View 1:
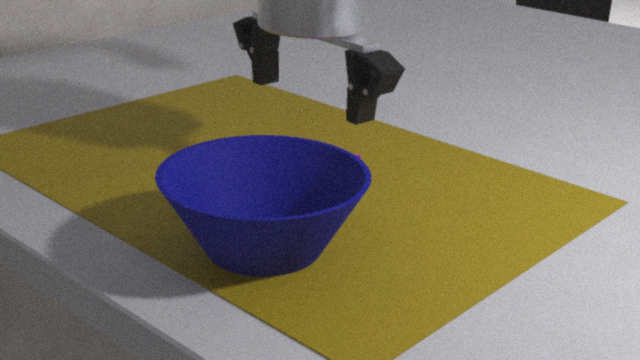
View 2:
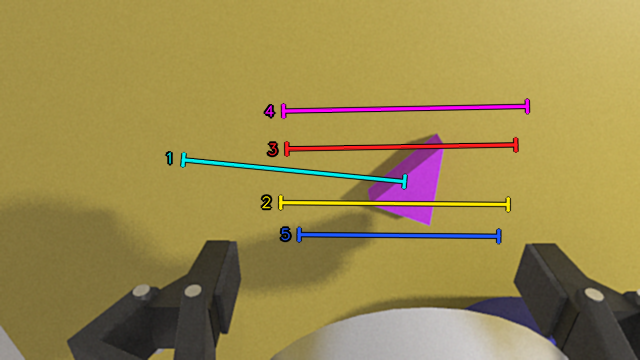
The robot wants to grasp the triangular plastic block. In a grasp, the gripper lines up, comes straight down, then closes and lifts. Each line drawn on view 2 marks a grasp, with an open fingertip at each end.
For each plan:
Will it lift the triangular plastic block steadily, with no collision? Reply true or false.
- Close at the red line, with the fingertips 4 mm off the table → true
